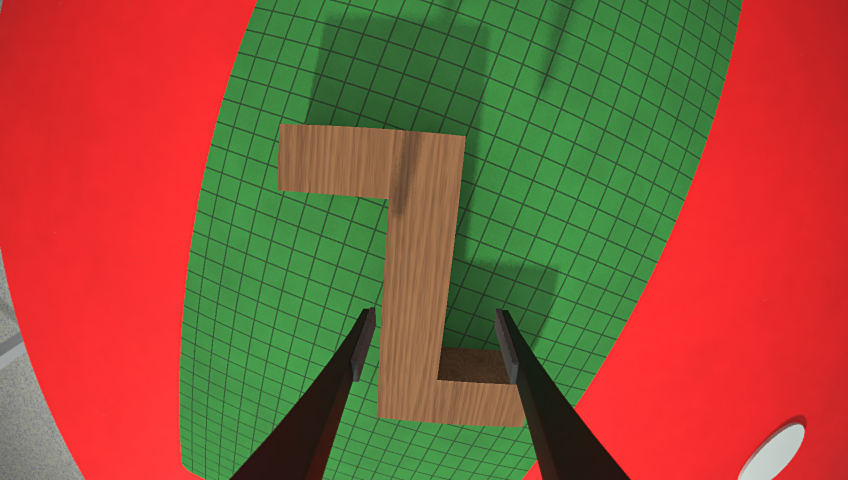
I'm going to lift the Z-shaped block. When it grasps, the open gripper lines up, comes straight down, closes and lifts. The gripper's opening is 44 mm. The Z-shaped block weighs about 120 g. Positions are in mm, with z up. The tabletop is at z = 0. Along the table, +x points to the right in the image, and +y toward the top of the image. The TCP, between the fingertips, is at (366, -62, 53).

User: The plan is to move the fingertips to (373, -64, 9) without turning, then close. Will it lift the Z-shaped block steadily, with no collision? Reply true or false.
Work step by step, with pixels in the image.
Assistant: Open fingertips: (404, 279) and (496, 279)
Their height above the table: 9 mm
Way in: a finger hits the Z-shaped block at (396, 305).
Answer: false

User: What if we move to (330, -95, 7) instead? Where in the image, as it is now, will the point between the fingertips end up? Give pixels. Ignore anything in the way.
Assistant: (364, 333)

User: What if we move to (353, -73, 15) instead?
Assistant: (408, 300)

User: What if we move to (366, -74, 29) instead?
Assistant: (435, 316)

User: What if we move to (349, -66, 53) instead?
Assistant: (389, 324)

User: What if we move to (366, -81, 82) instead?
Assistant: (434, 406)

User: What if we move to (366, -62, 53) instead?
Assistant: (435, 316)

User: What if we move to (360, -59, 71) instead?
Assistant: (416, 330)
